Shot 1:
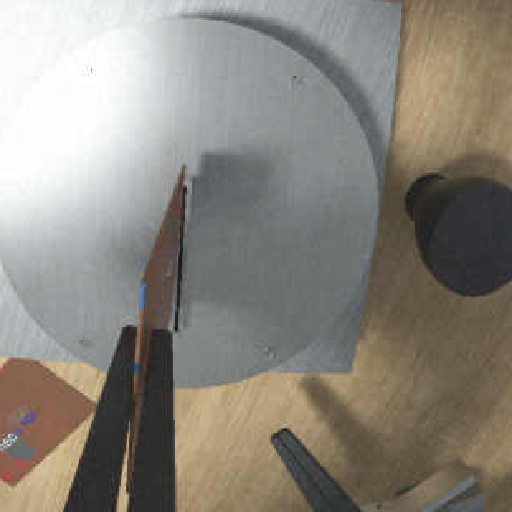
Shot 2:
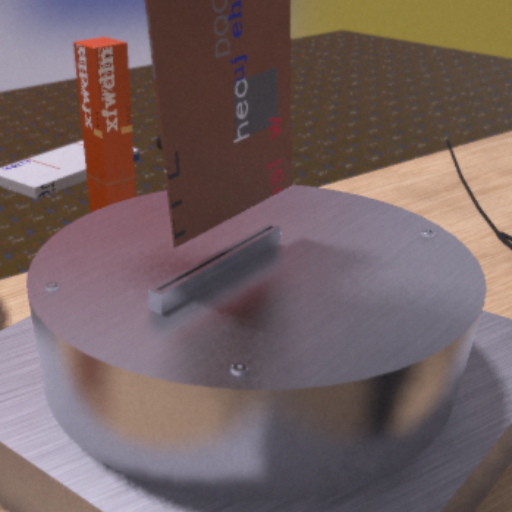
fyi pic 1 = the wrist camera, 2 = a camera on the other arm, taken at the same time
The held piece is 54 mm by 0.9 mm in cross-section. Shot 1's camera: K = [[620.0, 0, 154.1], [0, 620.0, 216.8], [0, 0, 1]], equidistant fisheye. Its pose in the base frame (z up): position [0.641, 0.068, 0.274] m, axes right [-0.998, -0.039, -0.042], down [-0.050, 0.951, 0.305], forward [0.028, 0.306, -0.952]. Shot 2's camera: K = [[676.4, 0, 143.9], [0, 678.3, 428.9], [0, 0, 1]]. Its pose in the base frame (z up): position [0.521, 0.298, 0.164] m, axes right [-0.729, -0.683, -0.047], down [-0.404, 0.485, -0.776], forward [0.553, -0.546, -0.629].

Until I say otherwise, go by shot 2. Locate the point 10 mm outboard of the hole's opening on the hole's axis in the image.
(220, 223)
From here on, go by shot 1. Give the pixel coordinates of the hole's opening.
(180, 262)
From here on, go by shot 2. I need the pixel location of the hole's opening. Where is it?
(219, 255)
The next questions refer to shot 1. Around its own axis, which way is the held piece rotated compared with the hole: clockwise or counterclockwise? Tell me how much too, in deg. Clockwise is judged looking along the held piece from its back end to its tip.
Clockwise, 2°
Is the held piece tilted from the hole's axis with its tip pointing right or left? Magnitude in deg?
Right, 5°
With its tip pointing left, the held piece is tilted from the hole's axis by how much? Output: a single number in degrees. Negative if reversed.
-5
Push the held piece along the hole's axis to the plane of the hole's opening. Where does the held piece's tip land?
(177, 234)
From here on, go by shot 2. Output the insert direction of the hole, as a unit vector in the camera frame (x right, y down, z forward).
[0.05, 0.78, 0.63]
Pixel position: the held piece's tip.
(236, 214)
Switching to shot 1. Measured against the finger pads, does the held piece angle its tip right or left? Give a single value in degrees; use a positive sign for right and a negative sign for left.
+3
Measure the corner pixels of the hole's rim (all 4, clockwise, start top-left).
(182, 188), (186, 188), (178, 329), (174, 329)
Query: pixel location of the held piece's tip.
(176, 243)
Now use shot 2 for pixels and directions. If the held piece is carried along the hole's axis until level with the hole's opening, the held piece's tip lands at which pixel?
(235, 243)
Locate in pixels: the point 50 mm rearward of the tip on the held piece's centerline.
(225, 23)
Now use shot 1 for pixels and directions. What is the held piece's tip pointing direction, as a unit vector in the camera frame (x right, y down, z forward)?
[0.13, -0.33, 0.93]
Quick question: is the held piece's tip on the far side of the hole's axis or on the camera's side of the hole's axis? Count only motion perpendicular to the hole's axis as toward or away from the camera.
Camera's side
